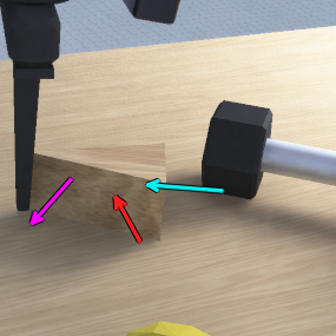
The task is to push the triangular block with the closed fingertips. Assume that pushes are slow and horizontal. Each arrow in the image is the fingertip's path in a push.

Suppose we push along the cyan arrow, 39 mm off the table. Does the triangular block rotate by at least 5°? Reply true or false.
true
